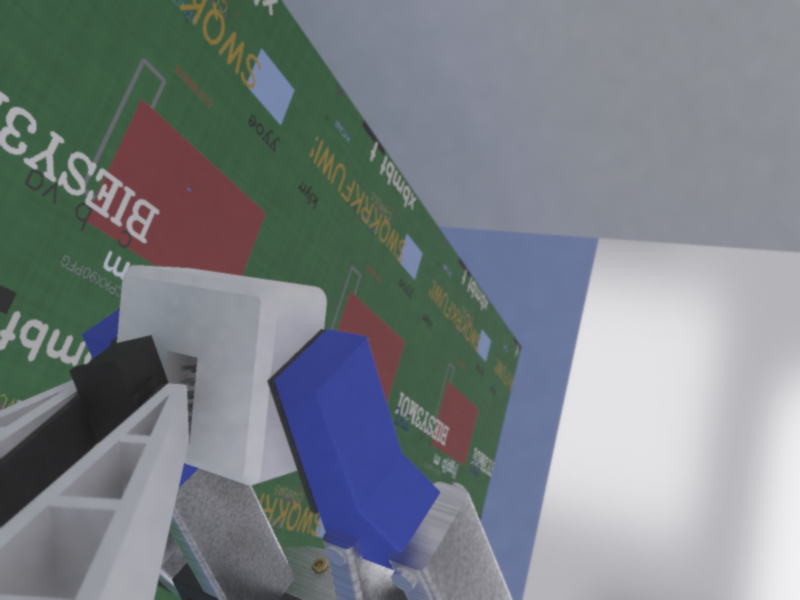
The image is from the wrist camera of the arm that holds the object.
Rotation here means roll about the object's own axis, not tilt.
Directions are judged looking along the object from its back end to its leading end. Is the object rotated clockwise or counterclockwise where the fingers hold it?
counterclockwise
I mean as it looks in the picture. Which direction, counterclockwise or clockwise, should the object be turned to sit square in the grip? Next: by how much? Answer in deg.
clockwise, 16°
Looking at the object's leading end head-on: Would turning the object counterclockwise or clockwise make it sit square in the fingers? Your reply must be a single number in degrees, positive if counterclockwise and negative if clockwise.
16
